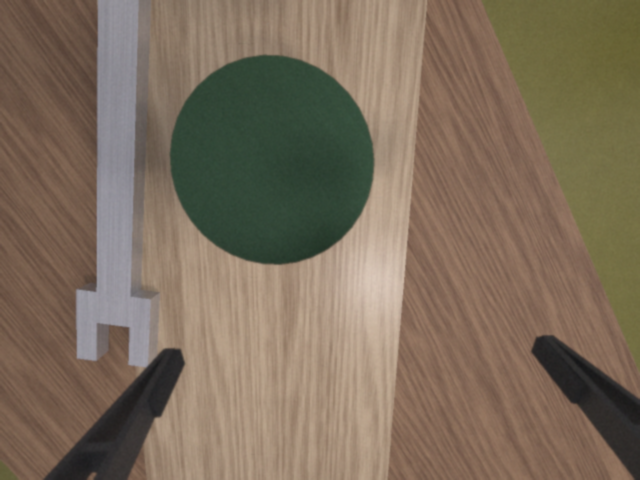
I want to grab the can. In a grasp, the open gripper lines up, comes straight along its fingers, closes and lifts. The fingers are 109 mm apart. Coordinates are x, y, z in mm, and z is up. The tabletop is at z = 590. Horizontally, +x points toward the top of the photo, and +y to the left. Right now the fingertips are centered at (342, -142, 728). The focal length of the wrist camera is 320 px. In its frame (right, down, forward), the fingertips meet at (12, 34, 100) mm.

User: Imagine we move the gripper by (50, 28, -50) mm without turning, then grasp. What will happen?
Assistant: It's held firmly, and lifts cleanly.
